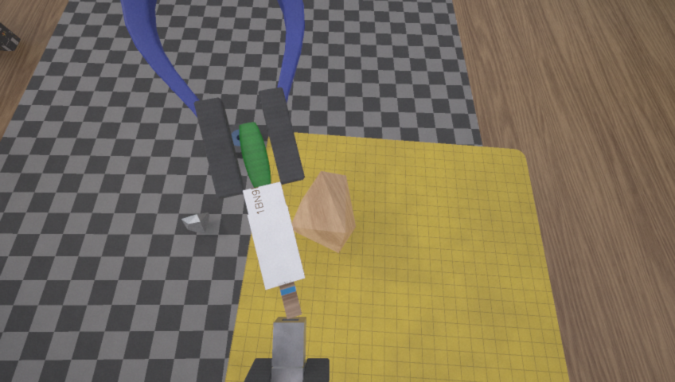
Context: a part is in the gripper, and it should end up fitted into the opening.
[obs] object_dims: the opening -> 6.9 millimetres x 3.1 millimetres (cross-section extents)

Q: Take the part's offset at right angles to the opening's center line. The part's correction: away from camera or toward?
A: Away from the camera.
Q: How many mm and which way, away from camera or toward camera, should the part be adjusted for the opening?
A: 3.6 mm away from the camera.
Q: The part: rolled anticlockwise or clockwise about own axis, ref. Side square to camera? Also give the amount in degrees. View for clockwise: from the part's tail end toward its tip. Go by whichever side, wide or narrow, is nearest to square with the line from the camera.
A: Unclear from this view: probably between 21° clockwise and 10° anticlockwise. A closer look or another angle would help.
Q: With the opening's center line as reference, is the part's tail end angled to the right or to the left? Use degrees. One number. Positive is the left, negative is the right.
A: 15
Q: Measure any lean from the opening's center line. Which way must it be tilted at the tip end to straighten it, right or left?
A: left
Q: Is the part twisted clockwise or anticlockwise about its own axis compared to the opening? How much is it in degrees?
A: Hard to tell from this view: somewhere between 0° and 31° anticlockwise. I'd look again from closer, or from another side.
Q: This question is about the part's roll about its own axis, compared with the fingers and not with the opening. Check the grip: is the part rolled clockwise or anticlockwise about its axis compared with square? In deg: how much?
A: Can't tell exactly from this view: probably between 13° clockwise and 18° anticlockwise. A closer look or another angle would help.
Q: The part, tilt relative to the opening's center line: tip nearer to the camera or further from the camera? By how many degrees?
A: Further, 7°
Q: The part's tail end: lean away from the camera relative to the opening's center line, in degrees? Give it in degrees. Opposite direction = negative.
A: -7
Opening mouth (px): [290, 319]
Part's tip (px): [294, 315]
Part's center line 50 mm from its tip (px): [265, 196]
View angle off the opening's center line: 75°
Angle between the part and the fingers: 0°
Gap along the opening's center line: 2.3 mm
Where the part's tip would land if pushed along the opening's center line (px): [294, 321]
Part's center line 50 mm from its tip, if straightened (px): [297, 194]
